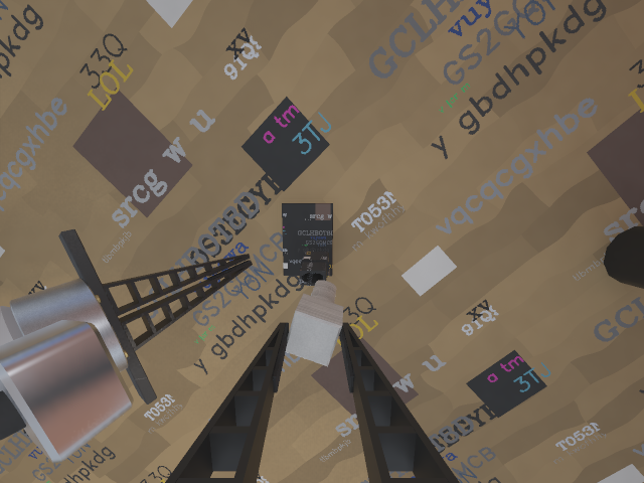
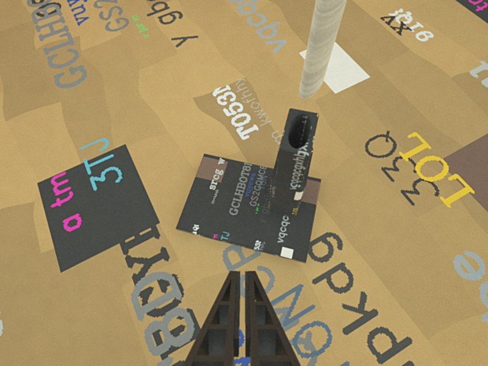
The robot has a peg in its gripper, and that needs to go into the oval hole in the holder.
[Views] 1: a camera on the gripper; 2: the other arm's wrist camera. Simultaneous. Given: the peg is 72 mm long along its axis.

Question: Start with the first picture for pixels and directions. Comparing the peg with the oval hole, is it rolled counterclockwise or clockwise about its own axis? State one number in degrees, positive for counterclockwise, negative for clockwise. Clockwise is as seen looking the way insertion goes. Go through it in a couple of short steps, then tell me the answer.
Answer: Across its leading end, its midline runs from (316, 282) to (336, 288)
Matched to the oval hole, that would run from (315, 285) to (336, 286)
So it's rolled about 17° clockwise
Answer: -17
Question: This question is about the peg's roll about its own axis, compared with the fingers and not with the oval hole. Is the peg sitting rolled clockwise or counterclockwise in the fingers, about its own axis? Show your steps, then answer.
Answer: Across its leading end, its midline runs from (316, 282) to (336, 288)
Square in the fingers, that would run from (315, 285) to (336, 286)
So it's rolled about 16° clockwise
Answer: Clockwise
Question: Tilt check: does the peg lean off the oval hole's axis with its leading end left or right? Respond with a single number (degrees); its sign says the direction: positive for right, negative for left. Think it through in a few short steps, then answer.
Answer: Leading end at (326, 285)
50 mm back along its center line: (317, 317)
If it were straight, that would be at (324, 316)
The difference has a component of 7.0 px left
At about 1.87 px/mm, that's 7.0 / 1.87 = 3.7 mm
Its back end leans asin(3.7 / 50) = 4° that way, so its leading end points right
Answer: 4
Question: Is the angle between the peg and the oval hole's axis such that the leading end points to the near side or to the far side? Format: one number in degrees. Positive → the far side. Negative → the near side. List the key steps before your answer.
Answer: Leading end at (326, 285)
50 mm back along its center line: (317, 317)
If it were straight, that would be at (324, 316)
The difference has a component of 1.9 px to the far side
At about 1.73 px/mm, that's 1.9 / 1.73 = 1.1 mm
Its back end leans asin(1.1 / 50) = 1° that way, so its leading end points to the near side
Answer: -1
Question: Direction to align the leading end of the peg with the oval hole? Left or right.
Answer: Left
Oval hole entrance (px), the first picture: (312, 278)
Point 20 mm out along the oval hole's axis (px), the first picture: (310, 286)
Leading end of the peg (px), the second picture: (311, 83)
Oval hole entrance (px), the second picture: (299, 130)
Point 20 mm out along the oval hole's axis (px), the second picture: (306, 96)
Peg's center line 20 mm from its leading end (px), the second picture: (322, 40)
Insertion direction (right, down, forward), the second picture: [0.04, 0.44, 0.90]
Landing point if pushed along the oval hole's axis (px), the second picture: (306, 109)
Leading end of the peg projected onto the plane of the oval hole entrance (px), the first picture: (326, 279)
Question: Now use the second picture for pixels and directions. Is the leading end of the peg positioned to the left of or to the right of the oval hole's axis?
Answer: Right
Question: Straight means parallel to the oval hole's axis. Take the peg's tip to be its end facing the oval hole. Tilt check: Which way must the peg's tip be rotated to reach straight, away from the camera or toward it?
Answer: The tip must be rotated 4° toward the camera.
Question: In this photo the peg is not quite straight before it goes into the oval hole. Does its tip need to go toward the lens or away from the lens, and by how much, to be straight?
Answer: Toward the lens, 4°
